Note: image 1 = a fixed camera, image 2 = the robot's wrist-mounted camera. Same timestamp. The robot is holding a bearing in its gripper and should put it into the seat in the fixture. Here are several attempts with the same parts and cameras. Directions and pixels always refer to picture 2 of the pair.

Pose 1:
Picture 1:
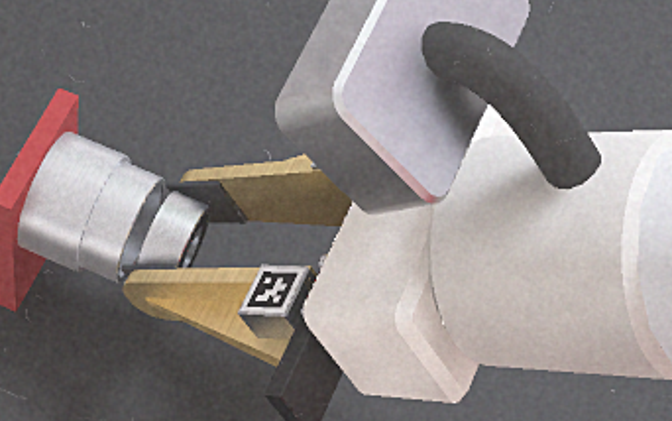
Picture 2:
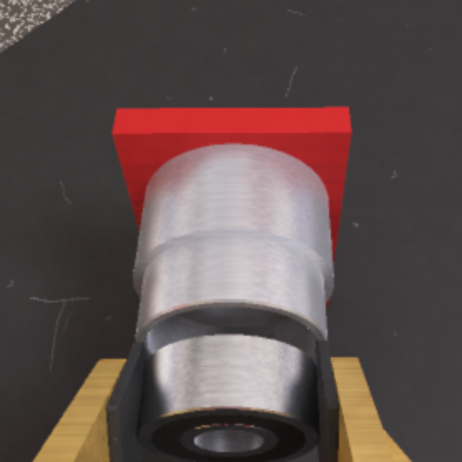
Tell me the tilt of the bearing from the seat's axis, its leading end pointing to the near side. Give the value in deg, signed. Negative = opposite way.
0
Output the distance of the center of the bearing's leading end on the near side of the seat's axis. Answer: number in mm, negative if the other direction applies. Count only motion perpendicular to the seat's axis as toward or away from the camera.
0.0
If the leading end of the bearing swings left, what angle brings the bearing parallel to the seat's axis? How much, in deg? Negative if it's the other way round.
0
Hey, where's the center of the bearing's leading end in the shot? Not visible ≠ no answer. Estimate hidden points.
x=231, y=373
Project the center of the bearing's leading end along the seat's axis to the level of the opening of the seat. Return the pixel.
x=232, y=348

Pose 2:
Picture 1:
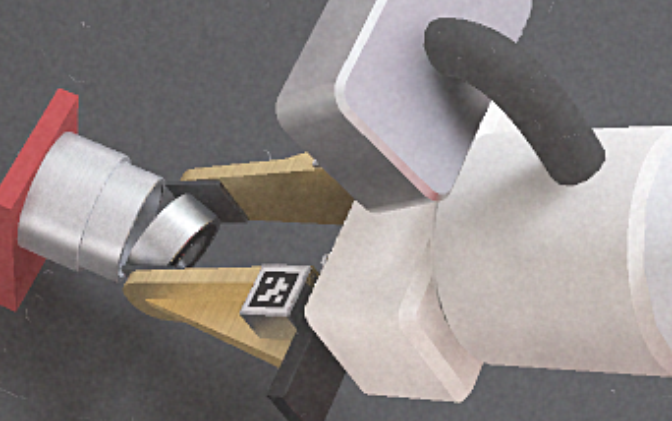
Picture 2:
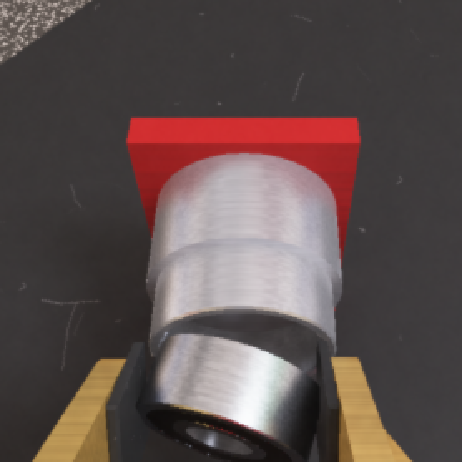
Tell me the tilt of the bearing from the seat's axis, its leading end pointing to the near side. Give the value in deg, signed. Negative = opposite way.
+5
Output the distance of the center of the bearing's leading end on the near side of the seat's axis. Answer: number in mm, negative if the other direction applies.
+3.6
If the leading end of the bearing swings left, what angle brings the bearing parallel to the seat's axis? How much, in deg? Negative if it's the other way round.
+16
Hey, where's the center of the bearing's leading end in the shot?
x=240, y=374
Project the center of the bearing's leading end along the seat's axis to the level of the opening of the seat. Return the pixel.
x=241, y=344

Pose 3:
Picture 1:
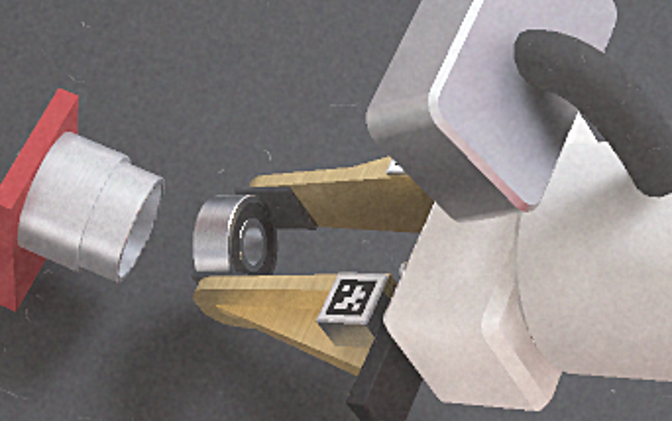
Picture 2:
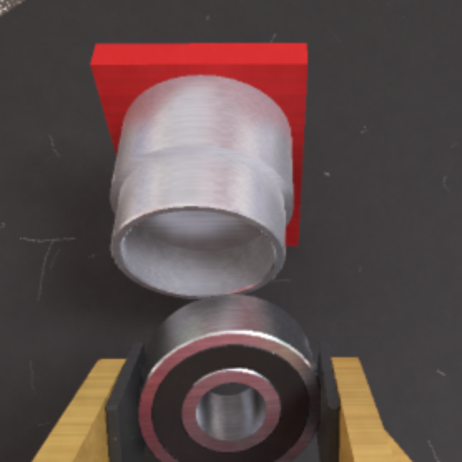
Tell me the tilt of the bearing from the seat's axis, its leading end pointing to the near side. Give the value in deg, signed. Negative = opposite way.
-32
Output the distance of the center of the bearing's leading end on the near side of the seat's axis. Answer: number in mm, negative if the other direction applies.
-0.3
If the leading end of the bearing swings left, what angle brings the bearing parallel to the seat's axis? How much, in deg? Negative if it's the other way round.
-3
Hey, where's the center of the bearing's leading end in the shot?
x=228, y=369
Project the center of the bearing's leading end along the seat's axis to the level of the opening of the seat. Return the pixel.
x=232, y=260

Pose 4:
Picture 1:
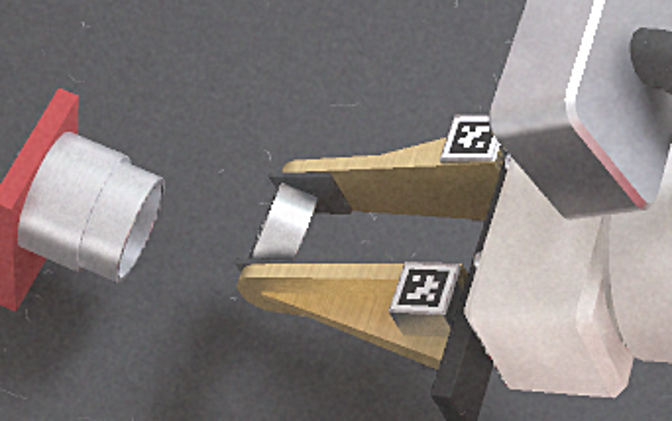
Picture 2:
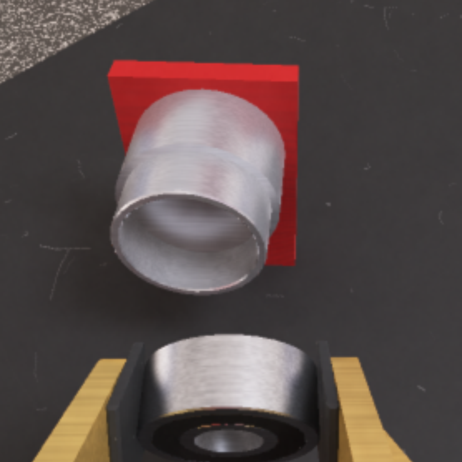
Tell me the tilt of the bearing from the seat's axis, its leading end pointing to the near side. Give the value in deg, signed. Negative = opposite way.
+6
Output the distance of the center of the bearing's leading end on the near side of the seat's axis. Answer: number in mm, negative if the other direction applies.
+8.4
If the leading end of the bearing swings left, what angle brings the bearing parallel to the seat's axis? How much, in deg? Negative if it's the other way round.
-6
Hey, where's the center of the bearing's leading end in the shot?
x=231, y=373
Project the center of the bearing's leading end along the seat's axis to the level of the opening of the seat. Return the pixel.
x=249, y=233
